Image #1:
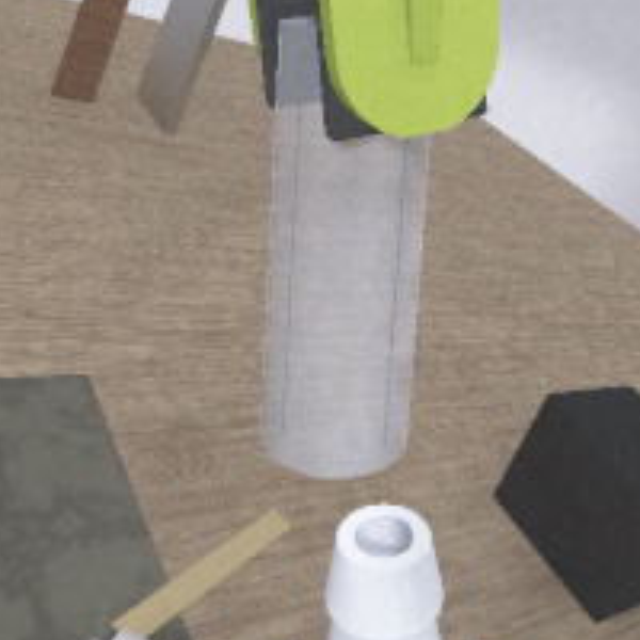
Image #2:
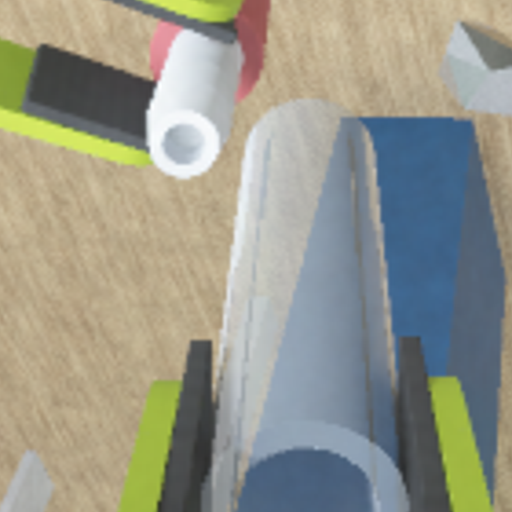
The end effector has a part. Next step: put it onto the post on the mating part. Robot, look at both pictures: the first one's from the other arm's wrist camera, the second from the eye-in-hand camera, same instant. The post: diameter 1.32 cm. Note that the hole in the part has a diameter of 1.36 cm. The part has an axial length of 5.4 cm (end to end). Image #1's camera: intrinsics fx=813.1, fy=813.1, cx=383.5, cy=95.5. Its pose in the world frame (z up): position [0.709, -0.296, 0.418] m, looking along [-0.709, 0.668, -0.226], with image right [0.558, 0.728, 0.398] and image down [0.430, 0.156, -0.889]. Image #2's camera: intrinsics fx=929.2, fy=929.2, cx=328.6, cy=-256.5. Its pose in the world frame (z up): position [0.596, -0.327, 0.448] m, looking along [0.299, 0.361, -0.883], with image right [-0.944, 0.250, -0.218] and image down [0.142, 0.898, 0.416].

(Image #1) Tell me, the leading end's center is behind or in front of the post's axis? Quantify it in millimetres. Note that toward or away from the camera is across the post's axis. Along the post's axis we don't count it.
17.9 mm behind
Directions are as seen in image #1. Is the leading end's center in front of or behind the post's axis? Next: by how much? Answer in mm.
17.9 mm behind
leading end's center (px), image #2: (309,156)
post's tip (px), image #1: (384,535)
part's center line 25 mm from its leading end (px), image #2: (307,280)
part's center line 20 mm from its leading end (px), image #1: (343,290)
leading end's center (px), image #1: (334,435)
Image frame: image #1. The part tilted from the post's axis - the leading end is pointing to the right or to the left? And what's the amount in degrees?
4° left
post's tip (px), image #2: (183,144)
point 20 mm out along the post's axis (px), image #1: (384,367)
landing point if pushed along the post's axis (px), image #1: (334,441)
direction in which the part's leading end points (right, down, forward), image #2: [-0.01, -0.17, 0.99]
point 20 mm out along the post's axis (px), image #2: (162,226)
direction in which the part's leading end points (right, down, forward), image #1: [-0.07, 0.99, 0.15]
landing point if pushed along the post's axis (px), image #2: (309,153)
